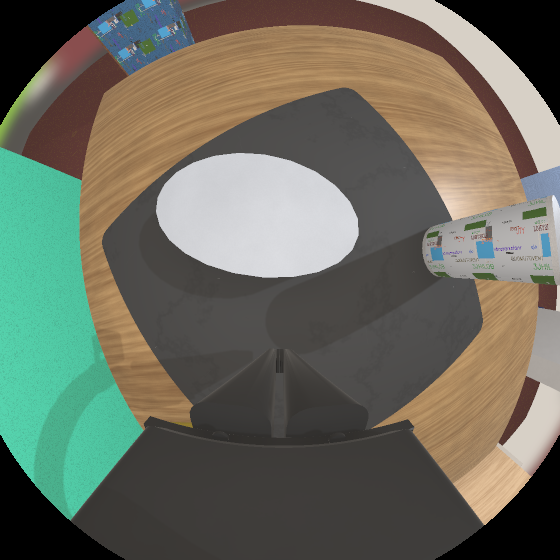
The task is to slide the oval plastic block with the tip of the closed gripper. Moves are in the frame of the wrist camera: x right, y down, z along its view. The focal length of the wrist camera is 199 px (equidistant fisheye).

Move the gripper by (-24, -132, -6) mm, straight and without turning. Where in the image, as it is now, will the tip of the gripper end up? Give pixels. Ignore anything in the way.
(247, 170)

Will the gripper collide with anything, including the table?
Yes
